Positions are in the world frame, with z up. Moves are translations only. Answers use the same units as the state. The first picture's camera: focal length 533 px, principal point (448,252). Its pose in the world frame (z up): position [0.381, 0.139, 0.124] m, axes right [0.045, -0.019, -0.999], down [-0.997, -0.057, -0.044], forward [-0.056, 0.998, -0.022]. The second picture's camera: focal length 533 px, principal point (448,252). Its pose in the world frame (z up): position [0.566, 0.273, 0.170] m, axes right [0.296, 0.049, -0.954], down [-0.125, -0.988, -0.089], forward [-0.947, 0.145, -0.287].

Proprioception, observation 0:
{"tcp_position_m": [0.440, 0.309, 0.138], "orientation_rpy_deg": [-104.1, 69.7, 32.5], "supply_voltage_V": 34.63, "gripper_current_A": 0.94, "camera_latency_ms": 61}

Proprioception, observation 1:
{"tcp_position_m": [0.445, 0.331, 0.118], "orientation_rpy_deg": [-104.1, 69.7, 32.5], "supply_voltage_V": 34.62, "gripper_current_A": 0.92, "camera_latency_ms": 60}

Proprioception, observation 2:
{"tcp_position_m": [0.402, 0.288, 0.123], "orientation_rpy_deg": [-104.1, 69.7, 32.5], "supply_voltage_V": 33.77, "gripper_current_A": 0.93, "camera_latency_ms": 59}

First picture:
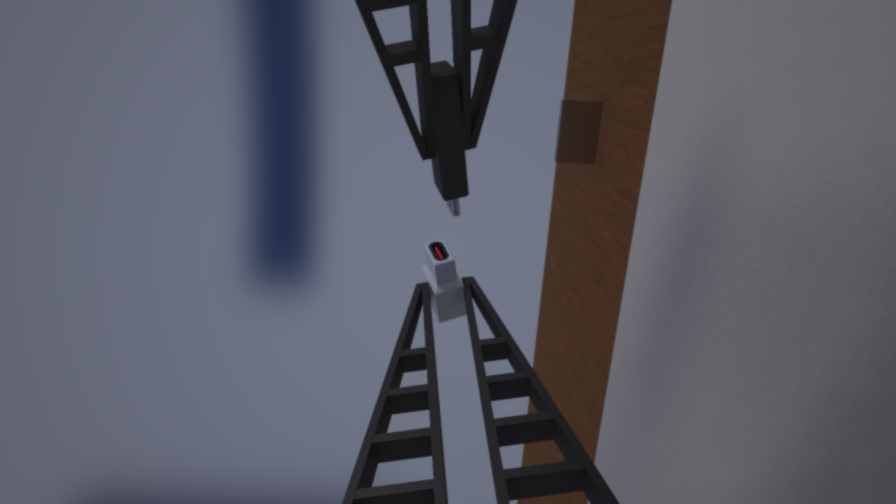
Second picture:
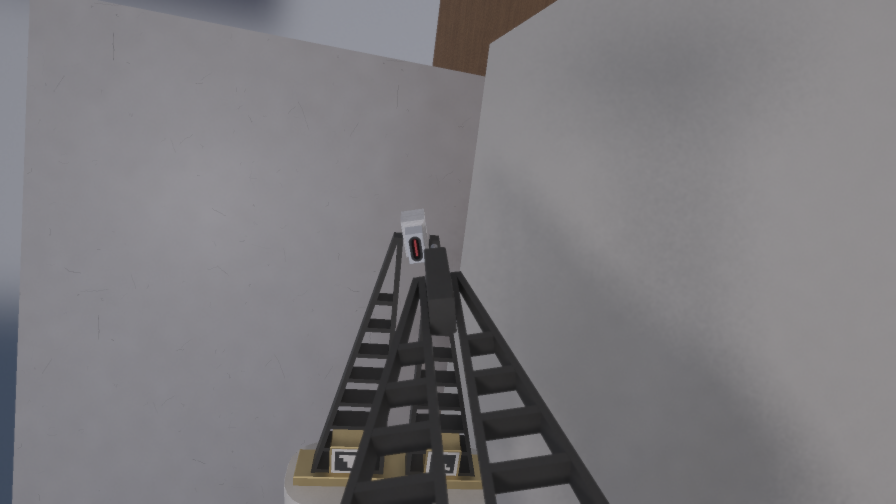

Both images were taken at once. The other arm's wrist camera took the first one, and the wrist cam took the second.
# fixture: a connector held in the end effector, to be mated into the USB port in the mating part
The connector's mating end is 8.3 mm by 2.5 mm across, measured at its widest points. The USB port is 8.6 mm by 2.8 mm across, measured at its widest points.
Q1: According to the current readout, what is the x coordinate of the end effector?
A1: 0.402 m
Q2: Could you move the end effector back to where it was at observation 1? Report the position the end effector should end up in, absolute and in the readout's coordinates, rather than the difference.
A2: [0.445, 0.331, 0.118]
